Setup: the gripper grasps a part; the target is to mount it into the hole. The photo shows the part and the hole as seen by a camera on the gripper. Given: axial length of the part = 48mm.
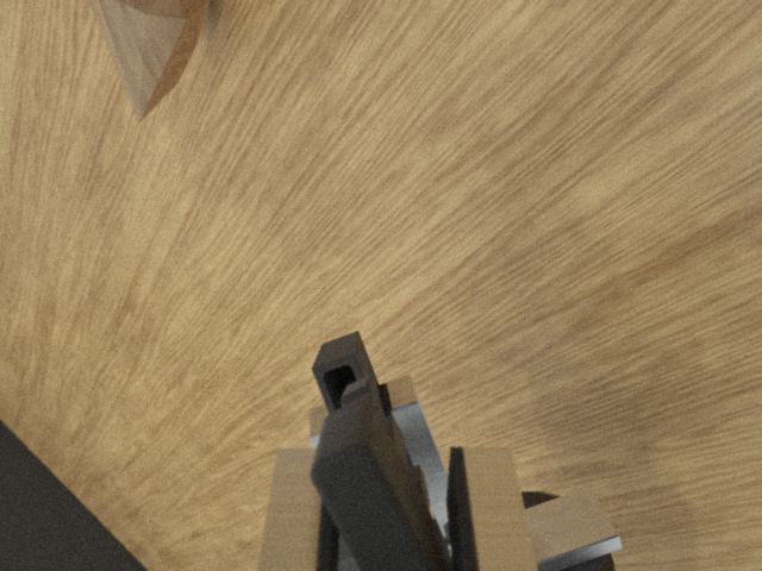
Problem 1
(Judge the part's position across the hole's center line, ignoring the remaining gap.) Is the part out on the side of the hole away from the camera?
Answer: No
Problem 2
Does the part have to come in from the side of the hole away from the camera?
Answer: No
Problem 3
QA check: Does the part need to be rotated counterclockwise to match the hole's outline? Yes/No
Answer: No
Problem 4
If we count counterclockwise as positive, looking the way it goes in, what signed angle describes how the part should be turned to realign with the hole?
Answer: -6.9°
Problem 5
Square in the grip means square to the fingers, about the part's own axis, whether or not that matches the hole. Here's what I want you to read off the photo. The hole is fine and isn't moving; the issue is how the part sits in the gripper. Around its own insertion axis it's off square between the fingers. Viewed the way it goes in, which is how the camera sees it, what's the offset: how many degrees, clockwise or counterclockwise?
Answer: 27.0 degrees counterclockwise
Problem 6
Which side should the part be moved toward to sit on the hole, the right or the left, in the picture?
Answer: left
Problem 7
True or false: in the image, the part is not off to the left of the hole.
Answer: True
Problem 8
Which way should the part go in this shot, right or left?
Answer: It should go left.
